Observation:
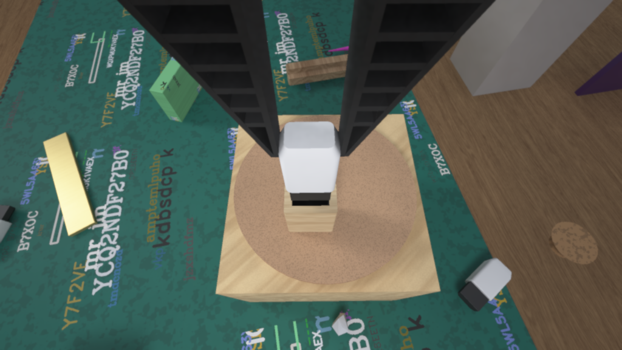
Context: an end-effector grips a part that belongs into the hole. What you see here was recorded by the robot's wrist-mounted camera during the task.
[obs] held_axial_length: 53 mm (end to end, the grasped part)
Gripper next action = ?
It's lined up and straight, so guide it straight in.

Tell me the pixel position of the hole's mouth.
(310, 197)

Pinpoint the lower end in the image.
(310, 191)

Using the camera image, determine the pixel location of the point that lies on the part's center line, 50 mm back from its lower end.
(309, 138)

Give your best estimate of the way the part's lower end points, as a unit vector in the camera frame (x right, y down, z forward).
[0.01, 0.45, 0.89]

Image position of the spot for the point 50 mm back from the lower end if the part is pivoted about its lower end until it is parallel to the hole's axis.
(310, 137)

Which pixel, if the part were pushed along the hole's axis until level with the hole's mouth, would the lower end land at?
(310, 197)
